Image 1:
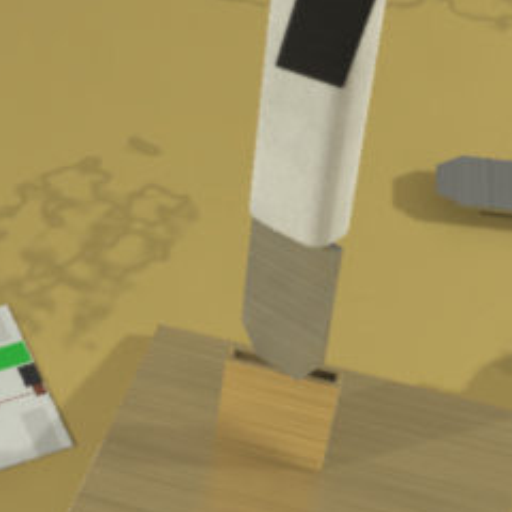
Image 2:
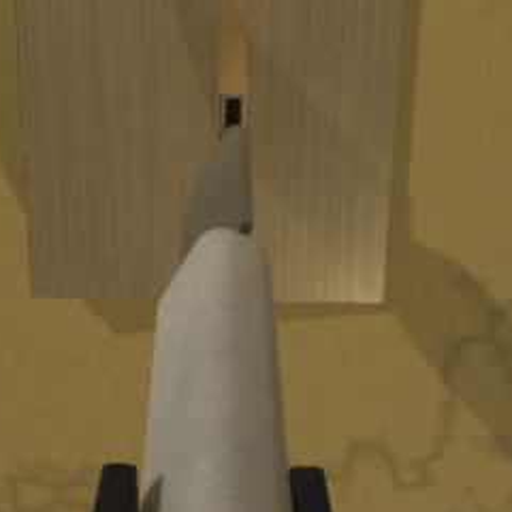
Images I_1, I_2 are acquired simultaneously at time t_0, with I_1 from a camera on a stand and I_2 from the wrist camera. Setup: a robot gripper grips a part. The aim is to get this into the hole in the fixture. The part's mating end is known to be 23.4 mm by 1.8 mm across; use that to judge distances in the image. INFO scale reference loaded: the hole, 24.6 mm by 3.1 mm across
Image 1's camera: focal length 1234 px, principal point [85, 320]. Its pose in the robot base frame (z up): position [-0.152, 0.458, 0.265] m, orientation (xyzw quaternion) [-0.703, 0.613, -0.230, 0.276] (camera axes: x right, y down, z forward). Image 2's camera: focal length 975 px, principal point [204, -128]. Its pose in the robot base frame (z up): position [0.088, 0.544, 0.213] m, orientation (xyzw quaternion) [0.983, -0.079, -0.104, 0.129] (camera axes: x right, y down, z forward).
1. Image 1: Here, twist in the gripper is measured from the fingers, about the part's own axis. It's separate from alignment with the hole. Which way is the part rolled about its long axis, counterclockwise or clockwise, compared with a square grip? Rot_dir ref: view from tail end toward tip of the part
Clockwise

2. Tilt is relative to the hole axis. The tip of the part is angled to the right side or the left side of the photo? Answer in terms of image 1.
It is angled to the right side.

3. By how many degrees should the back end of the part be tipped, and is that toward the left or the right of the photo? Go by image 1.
2°, toward the right.

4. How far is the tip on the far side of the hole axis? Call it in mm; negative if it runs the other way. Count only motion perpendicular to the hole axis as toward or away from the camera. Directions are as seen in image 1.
-3

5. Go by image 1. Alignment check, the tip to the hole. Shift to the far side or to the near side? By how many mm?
Far side, 3 mm

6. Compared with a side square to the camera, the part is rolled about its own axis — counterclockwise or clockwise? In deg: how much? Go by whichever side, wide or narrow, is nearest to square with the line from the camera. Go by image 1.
Clockwise, 35 deg

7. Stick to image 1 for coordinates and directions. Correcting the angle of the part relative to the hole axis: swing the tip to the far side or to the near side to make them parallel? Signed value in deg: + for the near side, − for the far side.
0

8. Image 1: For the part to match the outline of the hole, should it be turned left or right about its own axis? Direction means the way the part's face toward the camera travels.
Right

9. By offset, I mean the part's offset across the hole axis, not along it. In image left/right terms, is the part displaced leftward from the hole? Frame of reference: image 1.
Yes

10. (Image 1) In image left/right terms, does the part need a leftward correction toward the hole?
No

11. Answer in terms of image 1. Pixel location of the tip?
[278, 367]

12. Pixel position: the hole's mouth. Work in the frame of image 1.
[284, 365]

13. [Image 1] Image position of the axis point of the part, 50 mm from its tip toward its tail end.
[302, 185]

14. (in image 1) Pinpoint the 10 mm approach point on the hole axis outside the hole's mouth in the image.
[290, 332]

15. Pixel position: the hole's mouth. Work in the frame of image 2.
[232, 151]

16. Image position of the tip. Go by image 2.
[215, 152]

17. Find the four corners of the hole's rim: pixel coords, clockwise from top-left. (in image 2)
[225, 97], [241, 97], [239, 204], [224, 204]

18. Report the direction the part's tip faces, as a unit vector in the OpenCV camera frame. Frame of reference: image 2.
[0.01, -0.24, 0.97]

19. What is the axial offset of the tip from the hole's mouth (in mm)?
2 mm

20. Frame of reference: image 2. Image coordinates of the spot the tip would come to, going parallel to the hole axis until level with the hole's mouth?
[215, 147]

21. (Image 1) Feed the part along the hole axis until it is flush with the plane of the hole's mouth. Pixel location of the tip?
[277, 373]
